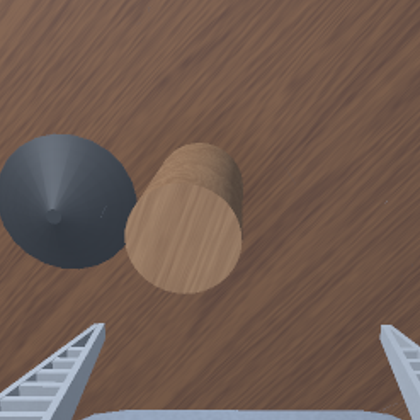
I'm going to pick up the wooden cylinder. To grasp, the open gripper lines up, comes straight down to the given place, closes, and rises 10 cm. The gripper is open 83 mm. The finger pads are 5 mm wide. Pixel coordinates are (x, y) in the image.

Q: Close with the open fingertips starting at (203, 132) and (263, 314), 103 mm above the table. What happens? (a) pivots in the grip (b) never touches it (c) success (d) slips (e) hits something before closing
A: b
